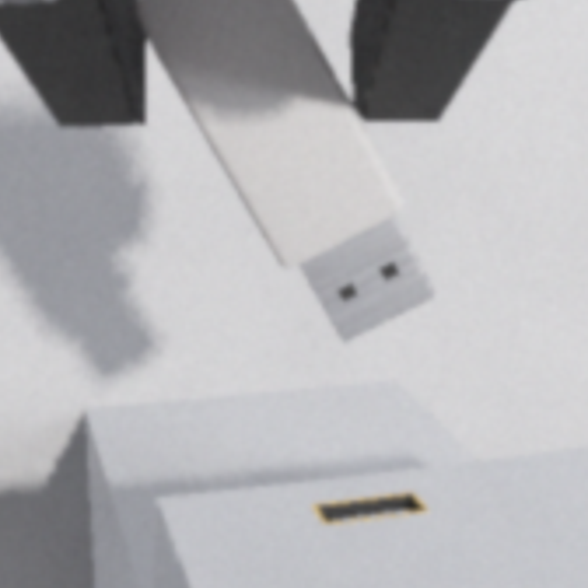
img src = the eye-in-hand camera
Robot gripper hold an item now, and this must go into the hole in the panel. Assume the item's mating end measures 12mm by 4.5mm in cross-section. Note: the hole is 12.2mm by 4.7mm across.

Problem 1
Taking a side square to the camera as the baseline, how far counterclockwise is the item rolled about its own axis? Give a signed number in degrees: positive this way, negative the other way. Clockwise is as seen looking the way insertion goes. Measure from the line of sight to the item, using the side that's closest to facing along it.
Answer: -4.6
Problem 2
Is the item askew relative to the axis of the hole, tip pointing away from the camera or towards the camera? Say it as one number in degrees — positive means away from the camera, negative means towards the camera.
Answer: 12.8
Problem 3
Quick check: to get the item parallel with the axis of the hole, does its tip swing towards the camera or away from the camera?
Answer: Towards
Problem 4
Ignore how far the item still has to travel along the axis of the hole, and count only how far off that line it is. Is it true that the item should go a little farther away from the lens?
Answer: No
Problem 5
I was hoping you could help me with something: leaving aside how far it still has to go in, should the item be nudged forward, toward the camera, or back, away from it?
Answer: forward
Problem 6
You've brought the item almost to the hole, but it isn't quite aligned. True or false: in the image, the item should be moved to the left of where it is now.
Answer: True
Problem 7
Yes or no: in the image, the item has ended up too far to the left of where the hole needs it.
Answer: No
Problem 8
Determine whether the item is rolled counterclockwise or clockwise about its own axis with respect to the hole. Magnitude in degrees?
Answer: Clockwise, 13.8°
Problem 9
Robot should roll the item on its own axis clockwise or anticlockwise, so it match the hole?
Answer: anticlockwise
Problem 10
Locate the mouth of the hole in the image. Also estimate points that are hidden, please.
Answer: (370, 508)
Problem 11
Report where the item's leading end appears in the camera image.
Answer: (387, 313)
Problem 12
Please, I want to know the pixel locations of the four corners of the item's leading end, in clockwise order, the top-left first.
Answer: (339, 327), (430, 281), (437, 297), (343, 345)
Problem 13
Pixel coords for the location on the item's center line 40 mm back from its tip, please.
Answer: (217, 11)
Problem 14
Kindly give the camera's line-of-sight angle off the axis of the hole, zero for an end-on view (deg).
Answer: 63.0°
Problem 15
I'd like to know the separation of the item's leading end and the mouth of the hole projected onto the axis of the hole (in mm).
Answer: 21.8 mm
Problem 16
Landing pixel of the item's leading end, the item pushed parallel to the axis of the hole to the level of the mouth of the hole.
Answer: (380, 483)
